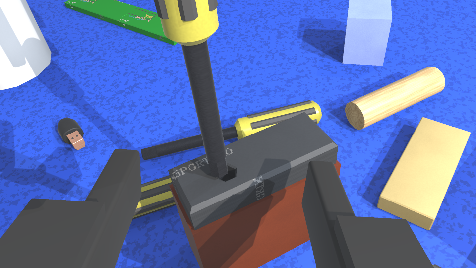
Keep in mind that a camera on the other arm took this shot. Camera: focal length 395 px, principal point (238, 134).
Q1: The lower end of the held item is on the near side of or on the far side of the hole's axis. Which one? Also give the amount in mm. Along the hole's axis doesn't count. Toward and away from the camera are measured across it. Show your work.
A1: Bottom at (219, 171), hole at (225, 172)
Gap along the axis ≈ 2.0 mm
Pushed straight in, it lands at (219, 174)
Its miss has a component of 1.1 px to the near side
Scale that way ≈ 1.81 px/mm
Offset = 1.1 / 1.81 = 0.6 mm
Answer: Near side, 0.6 mm
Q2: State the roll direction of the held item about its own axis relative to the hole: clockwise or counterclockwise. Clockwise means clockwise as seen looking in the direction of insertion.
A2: Counterclockwise
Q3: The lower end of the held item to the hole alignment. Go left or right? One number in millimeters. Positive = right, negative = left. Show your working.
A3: Bottom at (219, 171), hole at (225, 172)
Gap along the axis ≈ 2.0 mm
Pushed straight in, it lands at (219, 174)
Its miss has a component of 6.1 px left
Scale that way ≈ 2.36 px/mm
Offset = 6.1 / 2.36 = 2.6 mm
Answer: 2.6
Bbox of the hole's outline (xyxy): [216, 164, 235, 179]
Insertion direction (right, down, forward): [0.09, 0.71, 0.70]
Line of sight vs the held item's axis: 41°
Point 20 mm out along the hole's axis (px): (219, 139)
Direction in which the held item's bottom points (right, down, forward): [0.09, 0.71, 0.70]
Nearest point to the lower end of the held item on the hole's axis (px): (225, 169)
